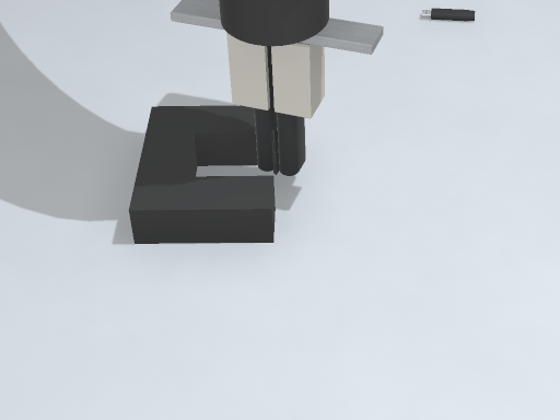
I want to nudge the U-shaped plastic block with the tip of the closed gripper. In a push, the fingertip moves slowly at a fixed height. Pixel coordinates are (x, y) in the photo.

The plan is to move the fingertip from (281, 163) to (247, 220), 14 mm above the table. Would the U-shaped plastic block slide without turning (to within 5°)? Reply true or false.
false
